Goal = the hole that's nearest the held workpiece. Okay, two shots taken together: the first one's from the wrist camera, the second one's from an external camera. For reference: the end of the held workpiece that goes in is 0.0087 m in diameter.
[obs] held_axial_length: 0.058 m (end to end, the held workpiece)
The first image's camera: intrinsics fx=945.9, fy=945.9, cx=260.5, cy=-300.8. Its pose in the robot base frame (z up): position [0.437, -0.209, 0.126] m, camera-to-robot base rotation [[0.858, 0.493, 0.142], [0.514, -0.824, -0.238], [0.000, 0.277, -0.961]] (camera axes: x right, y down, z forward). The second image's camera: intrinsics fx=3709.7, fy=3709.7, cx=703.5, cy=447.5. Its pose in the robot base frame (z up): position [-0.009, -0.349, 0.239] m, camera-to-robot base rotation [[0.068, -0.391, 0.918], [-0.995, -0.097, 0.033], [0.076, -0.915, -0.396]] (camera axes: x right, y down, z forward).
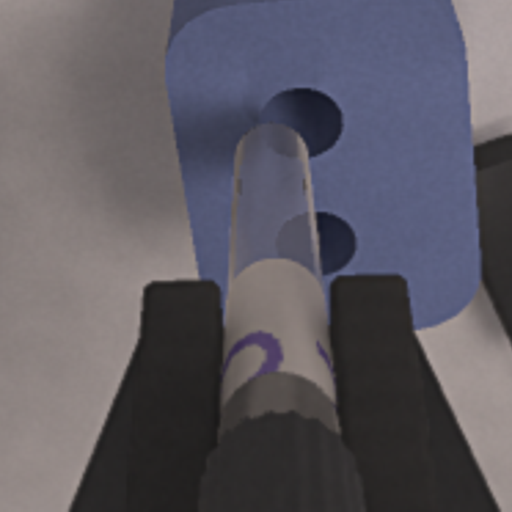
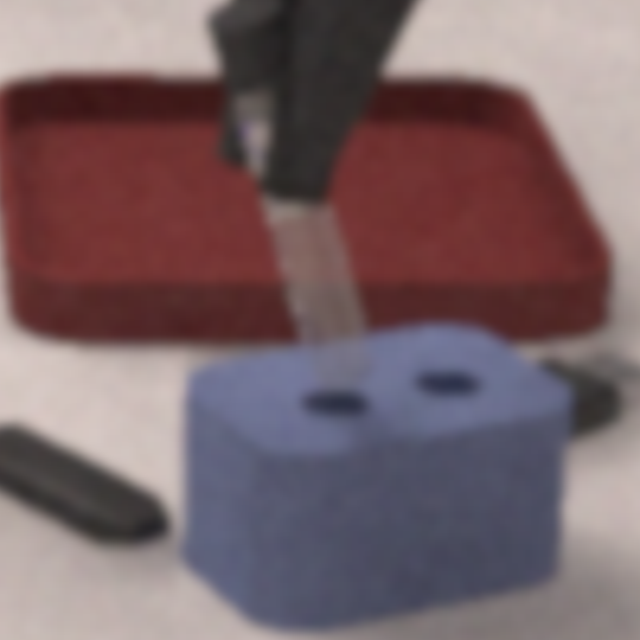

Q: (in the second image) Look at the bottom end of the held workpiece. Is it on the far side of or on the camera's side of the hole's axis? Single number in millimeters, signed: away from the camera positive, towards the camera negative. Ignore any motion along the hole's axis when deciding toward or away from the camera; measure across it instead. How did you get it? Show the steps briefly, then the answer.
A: The second image: tip at (346, 376), hole at (336, 403)
The first image: tip at (271, 156), hole at (301, 123)
Let g be the gap along the axis, d the offset away from the second image's camera, and s the offset to the right in the second image
s ≈ 1.2 mm
In the second image it looks 3.9 mm out along the axis: 0.92 g + 0.39 d = 3.9
In the first image it looks -3.7 mm across the axis (right is positive): 0.9 d - 0.44 s = -3.7
Solving: g = 5.7 mm, d = -3.5 mm
=> -3.5
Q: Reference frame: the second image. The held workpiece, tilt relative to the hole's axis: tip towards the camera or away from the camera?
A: away
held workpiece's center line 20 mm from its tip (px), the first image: (274, 252)
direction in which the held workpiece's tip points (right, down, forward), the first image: [0.00, 0.02, 1.00]
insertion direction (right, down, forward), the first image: [0.00, -0.28, 0.96]
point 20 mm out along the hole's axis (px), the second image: (341, 274)
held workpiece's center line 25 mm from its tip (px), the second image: (303, 225)
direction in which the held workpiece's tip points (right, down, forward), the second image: [0.19, 0.84, 0.51]
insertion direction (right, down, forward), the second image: [-0.08, 0.92, 0.40]
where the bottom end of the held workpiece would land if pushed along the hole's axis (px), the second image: (344, 413)
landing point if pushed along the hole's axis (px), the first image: (270, 122)
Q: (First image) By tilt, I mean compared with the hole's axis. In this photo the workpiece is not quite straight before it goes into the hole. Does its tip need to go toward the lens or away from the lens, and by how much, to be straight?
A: Toward the lens, 17°
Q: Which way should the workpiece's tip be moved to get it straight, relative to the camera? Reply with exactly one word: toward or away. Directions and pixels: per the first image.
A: toward
